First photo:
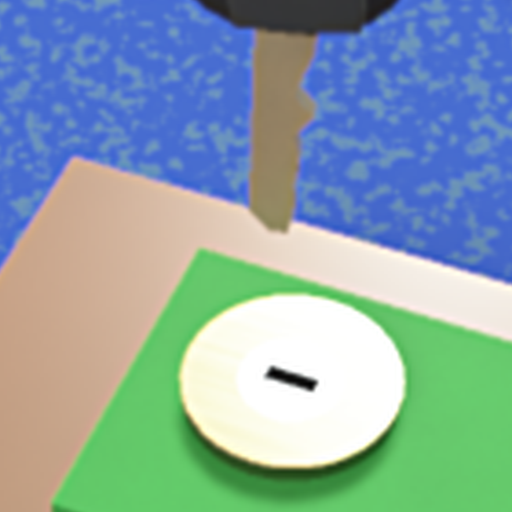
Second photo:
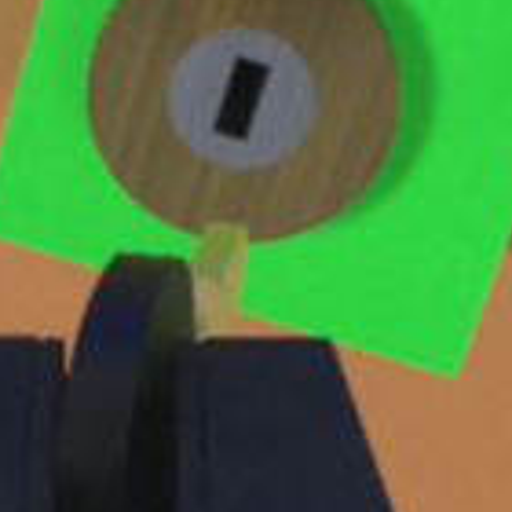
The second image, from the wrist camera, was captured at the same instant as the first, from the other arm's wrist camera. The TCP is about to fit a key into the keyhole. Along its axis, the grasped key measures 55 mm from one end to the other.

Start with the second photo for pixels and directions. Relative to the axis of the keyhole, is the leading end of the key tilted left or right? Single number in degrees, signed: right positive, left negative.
+5
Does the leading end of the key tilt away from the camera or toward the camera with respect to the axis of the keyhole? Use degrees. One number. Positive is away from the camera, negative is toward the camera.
+1
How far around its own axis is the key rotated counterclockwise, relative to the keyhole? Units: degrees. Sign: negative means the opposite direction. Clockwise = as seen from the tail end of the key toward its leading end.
+16
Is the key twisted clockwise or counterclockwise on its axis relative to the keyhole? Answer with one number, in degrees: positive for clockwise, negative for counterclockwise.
-16
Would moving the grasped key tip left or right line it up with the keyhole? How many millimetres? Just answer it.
left, 0.5 mm
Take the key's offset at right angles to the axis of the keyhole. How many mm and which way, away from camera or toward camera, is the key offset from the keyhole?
1.6 mm away from the camera.
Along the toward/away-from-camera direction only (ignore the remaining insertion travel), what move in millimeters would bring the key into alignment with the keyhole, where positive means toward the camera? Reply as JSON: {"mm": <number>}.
{"mm": 1.6}
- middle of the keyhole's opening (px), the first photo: (291, 379)
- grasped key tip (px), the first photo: (279, 224)
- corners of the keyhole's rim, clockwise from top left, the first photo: (269, 361), (323, 378), (314, 396), (259, 379)
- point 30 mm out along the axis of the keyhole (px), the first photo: (293, 211)
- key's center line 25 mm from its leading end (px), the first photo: (286, 49)
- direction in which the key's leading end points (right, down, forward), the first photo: [-0.05, 0.65, 0.76]
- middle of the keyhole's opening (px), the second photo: (241, 98)
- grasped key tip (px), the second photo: (228, 237)
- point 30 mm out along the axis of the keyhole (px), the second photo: (223, 227)
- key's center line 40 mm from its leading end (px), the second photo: (135, 480)
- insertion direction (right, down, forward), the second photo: [0.07, -0.29, 0.95]
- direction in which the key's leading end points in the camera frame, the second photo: [0.15, -0.27, 0.95]
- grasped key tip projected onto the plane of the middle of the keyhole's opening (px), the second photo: (244, 116)
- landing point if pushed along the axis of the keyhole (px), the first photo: (278, 379)
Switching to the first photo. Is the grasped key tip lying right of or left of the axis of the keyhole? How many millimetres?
left, 1.7 mm
